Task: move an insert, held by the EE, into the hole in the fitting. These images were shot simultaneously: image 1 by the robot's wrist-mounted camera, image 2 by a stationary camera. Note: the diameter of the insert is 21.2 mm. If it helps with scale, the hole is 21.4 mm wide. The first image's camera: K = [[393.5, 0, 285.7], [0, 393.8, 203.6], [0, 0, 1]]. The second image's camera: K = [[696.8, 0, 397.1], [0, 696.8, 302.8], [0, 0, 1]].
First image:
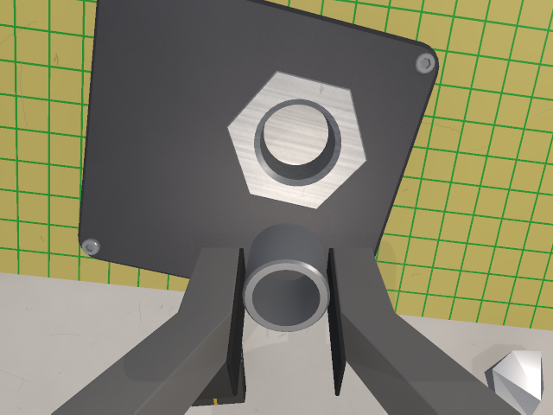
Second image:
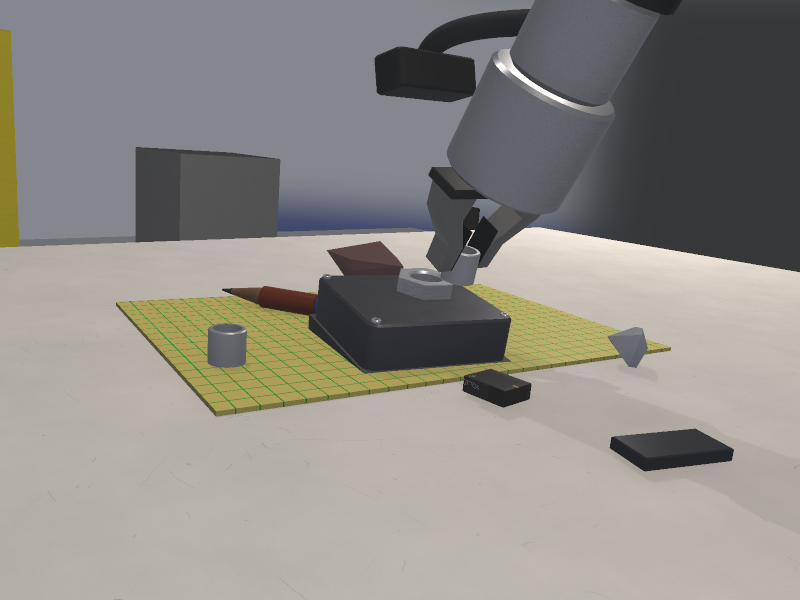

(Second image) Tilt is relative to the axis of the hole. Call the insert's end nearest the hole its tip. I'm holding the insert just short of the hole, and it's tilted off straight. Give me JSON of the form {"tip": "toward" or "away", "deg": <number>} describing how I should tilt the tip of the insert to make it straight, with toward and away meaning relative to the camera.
{"tip": "toward", "deg": 3}

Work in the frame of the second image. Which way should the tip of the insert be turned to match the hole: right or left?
Right

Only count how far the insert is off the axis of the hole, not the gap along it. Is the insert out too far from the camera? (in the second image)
No

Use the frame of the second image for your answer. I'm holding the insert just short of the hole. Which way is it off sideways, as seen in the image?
Right.

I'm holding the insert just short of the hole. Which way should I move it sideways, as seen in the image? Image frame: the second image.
Left.
